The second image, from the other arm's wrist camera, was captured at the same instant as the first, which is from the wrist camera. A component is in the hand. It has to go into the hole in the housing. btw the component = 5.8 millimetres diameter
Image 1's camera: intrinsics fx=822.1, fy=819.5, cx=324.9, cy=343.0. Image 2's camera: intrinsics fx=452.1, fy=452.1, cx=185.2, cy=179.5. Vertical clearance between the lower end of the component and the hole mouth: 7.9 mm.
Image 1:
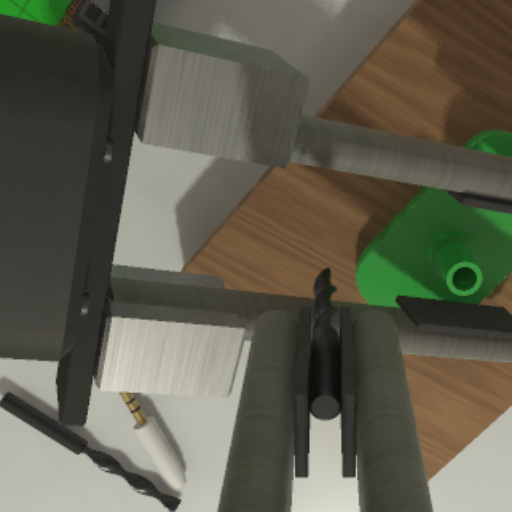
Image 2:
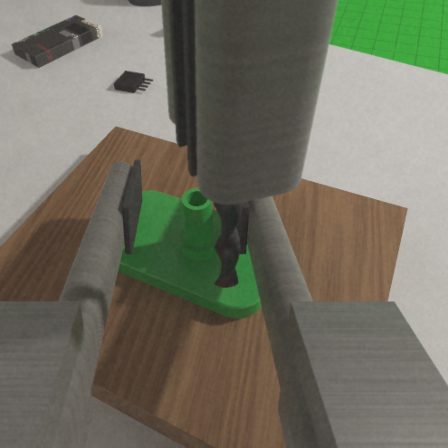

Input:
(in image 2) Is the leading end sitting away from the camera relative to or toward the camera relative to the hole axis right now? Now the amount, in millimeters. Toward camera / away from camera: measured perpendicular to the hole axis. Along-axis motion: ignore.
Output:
36 mm toward
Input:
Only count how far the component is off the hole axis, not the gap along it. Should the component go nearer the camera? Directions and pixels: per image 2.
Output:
No
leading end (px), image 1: (325, 278)
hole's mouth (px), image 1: (464, 278)
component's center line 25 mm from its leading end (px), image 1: (325, 313)
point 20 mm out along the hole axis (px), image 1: (477, 304)
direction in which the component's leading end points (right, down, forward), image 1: [0.00, -0.39, 0.92]
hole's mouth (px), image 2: (196, 198)
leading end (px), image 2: (226, 282)
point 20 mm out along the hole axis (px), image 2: (193, 149)
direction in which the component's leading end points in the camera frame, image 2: [0.05, 0.71, 0.70]
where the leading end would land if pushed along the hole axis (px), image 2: (226, 300)
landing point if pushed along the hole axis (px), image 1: (325, 269)
